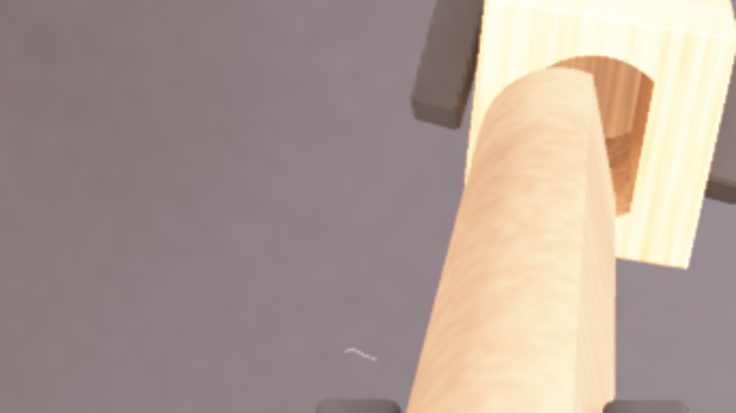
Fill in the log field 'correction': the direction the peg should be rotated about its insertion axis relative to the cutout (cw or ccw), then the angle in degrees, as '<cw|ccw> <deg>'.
cw 19.7
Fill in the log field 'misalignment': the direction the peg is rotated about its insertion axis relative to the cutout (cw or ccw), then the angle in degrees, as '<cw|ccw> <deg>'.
ccw 19.7
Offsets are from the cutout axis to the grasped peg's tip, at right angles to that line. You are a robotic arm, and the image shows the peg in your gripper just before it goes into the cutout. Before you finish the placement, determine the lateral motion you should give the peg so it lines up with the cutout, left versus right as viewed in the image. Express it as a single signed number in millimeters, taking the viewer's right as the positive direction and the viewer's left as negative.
+3.9 mm
